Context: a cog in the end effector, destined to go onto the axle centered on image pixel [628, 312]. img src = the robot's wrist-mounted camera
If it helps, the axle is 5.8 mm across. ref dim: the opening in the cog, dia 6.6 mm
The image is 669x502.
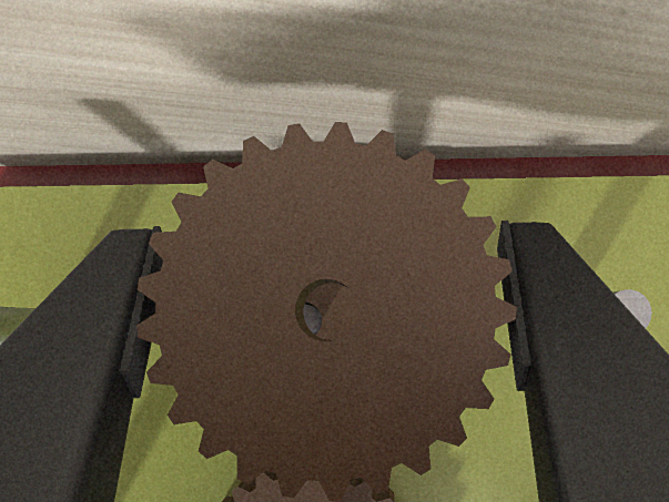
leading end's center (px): [331, 311]
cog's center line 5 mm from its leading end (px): [328, 310]
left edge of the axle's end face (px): [605, 312]
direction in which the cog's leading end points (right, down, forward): [0.00, 0.02, 1.00]
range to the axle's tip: 10.3 cm

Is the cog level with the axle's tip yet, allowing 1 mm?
no
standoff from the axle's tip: 6.7 mm
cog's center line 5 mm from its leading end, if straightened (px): [328, 310]
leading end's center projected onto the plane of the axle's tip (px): [335, 312]

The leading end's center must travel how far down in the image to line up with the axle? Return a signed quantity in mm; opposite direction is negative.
0.0

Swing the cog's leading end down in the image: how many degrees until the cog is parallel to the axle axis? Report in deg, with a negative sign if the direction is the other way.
0
